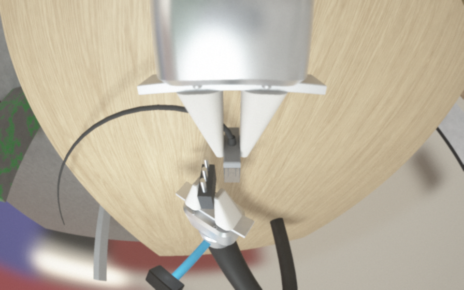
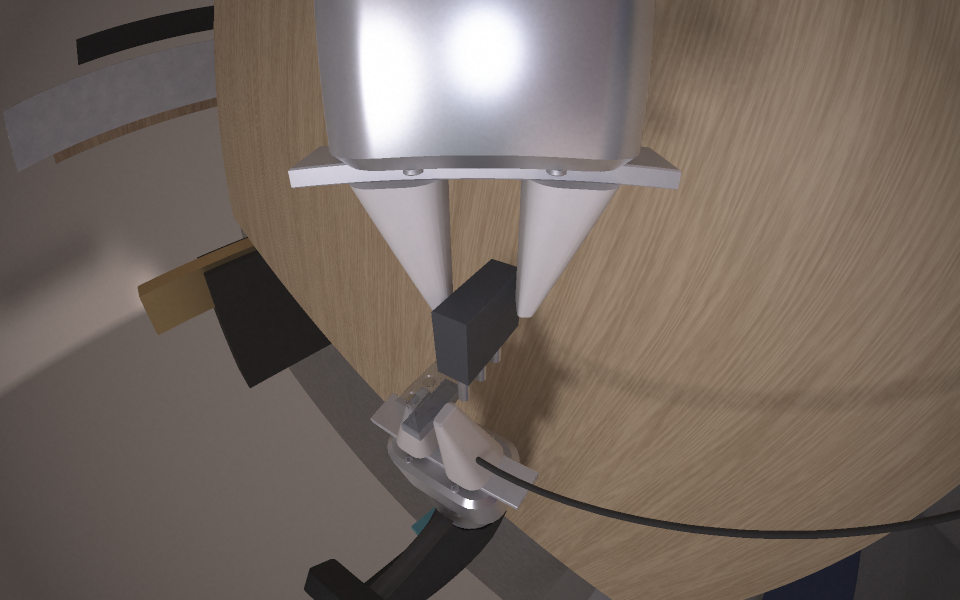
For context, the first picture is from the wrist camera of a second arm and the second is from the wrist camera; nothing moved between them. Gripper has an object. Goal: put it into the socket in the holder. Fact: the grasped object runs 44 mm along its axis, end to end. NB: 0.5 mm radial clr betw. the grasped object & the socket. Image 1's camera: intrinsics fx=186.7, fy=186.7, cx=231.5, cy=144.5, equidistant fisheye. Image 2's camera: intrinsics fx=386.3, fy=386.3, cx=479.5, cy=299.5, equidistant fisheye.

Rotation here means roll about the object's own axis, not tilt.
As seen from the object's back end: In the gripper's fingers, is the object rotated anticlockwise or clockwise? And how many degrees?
clockwise, 31°

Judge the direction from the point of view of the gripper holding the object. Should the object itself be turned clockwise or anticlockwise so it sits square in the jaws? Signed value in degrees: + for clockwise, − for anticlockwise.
-31
